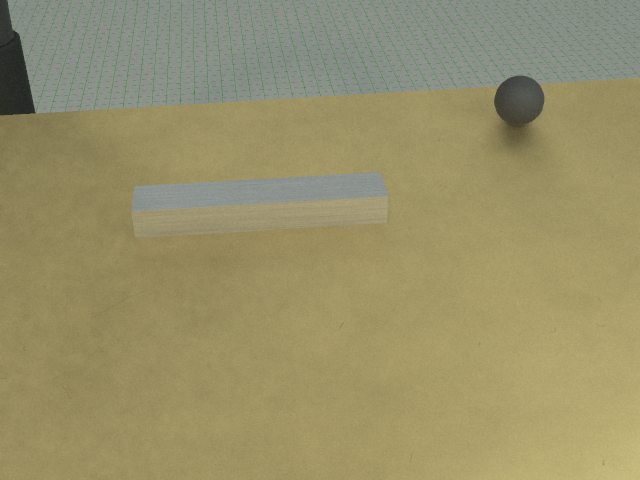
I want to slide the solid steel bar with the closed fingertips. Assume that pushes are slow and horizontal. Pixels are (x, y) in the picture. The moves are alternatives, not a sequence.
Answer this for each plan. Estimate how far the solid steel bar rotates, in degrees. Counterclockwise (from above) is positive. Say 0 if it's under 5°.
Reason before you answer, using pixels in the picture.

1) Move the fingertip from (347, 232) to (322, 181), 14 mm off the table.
Center of mass: (260, 204)
Looking along the push, its line passes 54 mm right of the center of mass.
Pushing on the right turns it counterclockwise.
Answer: 28

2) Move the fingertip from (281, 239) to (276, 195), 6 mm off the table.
Center of mass: (260, 204)
Looking along the push, its line passes 13 mm right of the center of mass.
Pushing on the right turns it counterclockwise.
Answer: 29

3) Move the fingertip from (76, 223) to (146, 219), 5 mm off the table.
Center of mass: (260, 204)
The line of the push goes through the center of mass.
That leaves almost no lever to turn it.
Answer: 0

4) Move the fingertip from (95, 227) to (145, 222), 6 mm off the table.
Center of mass: (260, 204)
Looking along the push, its line passes 1 mm left of the center of mass.
That leaves almost no lever to turn it.
Answer: 0
